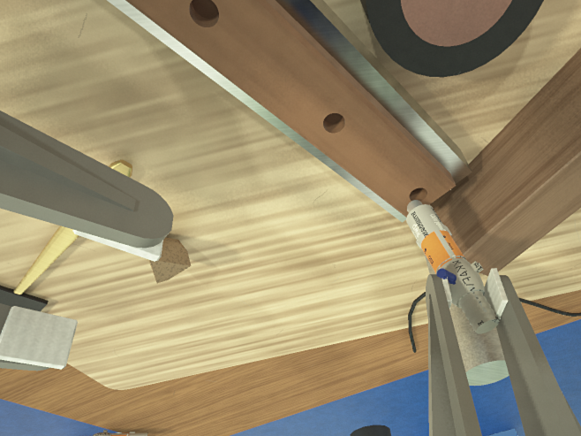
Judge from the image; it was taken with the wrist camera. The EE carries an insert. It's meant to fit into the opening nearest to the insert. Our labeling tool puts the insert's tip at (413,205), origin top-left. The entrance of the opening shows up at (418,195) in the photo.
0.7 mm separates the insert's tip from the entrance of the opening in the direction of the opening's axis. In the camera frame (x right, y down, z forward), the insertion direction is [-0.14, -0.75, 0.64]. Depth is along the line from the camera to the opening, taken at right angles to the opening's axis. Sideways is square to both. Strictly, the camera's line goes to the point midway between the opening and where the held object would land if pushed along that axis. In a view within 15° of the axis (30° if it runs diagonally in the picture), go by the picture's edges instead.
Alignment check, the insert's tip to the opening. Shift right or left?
Right
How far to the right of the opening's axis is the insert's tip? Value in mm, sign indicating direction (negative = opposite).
-3.4
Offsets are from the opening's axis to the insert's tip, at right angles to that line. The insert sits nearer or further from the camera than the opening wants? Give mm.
Further, 4.2 mm.
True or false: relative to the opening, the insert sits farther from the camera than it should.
True
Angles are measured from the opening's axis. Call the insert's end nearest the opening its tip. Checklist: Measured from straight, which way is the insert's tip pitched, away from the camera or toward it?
The tip is pitched 4° toward the camera.
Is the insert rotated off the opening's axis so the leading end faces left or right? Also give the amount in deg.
9° left
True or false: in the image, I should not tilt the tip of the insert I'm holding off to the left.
True
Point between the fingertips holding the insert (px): (463,280)
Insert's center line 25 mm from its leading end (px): (438,245)
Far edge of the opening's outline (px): (420,201)
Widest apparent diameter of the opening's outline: 19 px
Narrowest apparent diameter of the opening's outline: 13 px
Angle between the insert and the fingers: 18°
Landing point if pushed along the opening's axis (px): (413,204)
